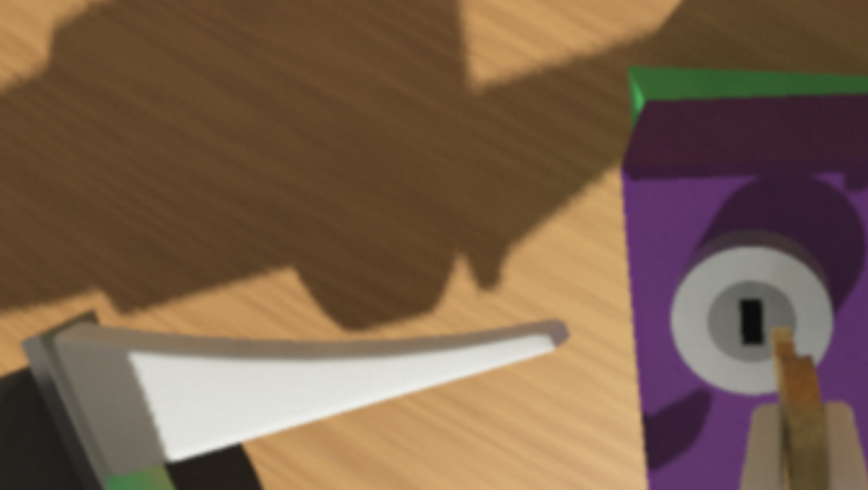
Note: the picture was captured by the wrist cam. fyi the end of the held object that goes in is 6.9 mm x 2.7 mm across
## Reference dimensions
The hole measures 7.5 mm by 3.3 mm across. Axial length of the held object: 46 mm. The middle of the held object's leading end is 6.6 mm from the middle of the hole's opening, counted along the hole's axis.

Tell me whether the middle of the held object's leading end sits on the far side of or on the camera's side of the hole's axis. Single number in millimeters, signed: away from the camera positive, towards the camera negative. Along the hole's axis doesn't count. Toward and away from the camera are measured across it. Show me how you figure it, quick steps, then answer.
Tip at (780, 333), hole at (751, 322)
Gap along the axis ≈ 6.6 mm
Pushed straight in, it lands at (780, 314)
Its miss has a component of 8.3 px towards the camera
Scale that way ≈ 6.38 px/mm
Offset = 8.3 / 6.38 = 1.3 mm
=> -1.3

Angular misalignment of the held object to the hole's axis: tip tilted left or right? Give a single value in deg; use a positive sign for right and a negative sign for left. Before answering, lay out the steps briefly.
Tip at (780, 333)
30 mm back along its center line: (798, 433)
If it were straight, that would be at (781, 436)
The difference has a component of 17.0 px right
At about 8.38 px/mm, that's 17.0 / 8.38 = 2.0 mm
Its rear end leans asin(2.0 / 30) = 4° that way, so its tip points left
=> -4

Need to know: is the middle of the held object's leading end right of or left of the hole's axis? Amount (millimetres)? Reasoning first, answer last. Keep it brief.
Tip at (780, 333), hole at (751, 322)
Gap along the axis ≈ 6.6 mm
Pushed straight in, it lands at (780, 314)
Its miss has a component of 28.7 px right
Scale that way ≈ 6.97 px/mm
Offset = 28.7 / 6.97 = 4.1 mm
=> 4.1 mm right

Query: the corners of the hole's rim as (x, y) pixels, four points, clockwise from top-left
(739, 298), (762, 298), (764, 345), (741, 346)

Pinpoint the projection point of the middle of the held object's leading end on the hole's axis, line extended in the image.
(751, 341)
